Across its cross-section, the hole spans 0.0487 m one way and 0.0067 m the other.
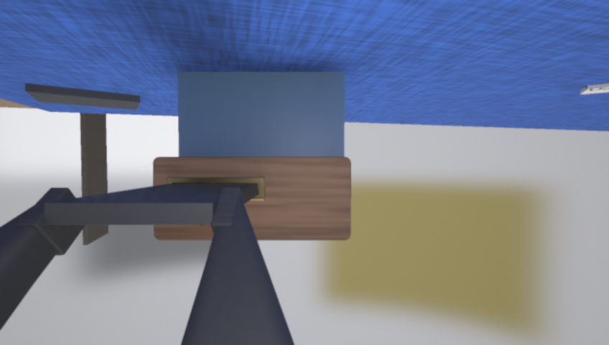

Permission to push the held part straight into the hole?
Yes. It's lined up and straight, so guide it straight in.
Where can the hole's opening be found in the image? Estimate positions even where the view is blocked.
(215, 188)
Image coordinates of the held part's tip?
(213, 189)
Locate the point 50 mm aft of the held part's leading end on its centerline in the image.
(172, 201)
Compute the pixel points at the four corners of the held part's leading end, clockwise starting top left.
(169, 183), (257, 183), (257, 195), (170, 195)
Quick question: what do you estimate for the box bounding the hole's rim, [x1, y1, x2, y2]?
[171, 182, 258, 194]
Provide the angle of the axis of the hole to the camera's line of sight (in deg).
18°
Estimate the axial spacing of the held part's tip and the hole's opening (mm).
2.8 mm
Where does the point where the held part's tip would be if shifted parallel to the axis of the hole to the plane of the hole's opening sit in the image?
(215, 188)
